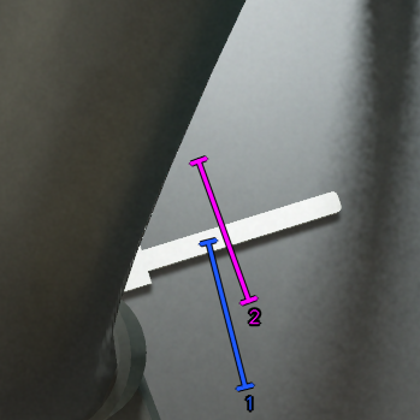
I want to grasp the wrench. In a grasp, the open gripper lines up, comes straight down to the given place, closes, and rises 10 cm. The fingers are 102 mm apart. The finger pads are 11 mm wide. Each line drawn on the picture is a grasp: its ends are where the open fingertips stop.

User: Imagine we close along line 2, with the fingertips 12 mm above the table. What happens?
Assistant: The fingers miss it, and close on air.
